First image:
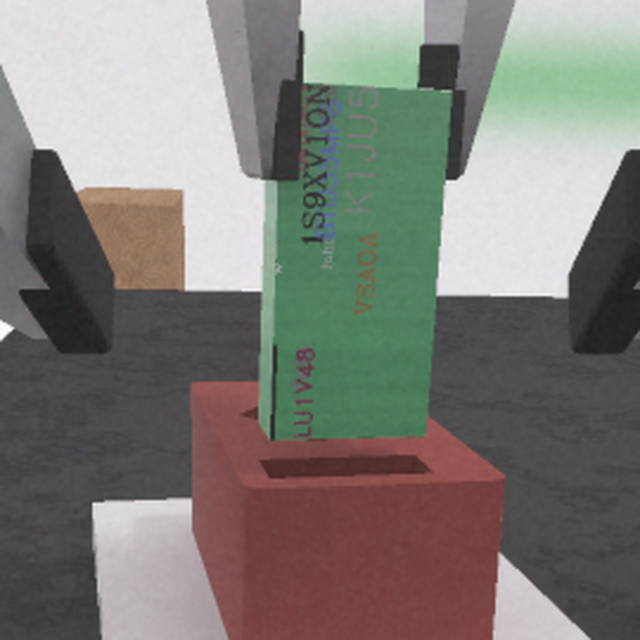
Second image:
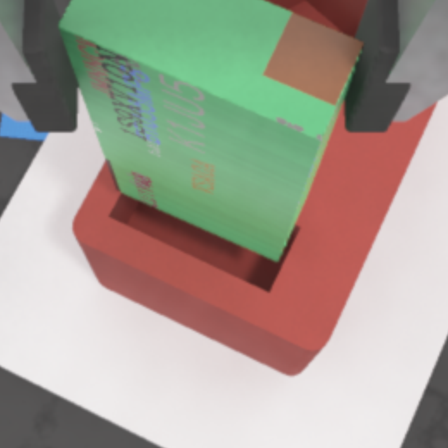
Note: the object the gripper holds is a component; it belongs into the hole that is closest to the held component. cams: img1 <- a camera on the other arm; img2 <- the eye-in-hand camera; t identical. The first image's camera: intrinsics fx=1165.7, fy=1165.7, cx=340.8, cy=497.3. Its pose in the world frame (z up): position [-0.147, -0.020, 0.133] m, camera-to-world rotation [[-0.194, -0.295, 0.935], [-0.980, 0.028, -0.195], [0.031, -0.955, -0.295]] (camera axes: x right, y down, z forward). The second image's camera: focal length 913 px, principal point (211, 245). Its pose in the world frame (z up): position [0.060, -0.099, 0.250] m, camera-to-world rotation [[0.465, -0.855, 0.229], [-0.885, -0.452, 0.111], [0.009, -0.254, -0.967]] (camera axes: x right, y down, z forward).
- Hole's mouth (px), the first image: (345, 466)
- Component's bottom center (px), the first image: (341, 429)
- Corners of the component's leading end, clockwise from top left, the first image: (258, 423), (407, 420), (425, 436), (270, 440)
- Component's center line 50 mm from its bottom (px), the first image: (352, 211)
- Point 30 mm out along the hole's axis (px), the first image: (349, 338)
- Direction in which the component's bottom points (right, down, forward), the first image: [-0.05, 0.94, 0.33]
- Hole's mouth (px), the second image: (204, 221)
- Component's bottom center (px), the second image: (210, 195)
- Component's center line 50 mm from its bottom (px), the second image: (210, 108)
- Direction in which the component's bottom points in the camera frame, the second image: [0.00, 0.22, 0.98]
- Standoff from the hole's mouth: 7.8 mm
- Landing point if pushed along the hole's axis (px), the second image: (210, 206)
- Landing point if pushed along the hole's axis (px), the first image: (340, 462)
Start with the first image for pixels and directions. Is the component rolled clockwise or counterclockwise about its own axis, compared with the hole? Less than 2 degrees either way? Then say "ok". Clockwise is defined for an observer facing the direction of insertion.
ok
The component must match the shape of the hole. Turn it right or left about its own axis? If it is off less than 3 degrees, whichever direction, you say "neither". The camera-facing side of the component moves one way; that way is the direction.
neither
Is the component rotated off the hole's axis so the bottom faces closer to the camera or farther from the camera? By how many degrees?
Farther, 2 degrees
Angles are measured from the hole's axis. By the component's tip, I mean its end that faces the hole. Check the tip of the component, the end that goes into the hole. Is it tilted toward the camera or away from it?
Away from it
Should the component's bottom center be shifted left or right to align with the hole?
Right
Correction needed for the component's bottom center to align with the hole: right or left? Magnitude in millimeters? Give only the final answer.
Right, 1.3 mm
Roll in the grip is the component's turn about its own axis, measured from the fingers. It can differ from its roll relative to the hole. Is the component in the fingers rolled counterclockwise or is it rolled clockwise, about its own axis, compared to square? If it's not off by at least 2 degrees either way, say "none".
Clockwise
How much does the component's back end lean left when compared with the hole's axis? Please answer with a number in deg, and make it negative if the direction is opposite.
-1
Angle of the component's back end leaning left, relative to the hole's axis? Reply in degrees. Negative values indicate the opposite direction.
-1
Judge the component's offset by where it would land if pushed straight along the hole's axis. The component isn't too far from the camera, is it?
Yes, it is.
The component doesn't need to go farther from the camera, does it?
No, it doesn't.
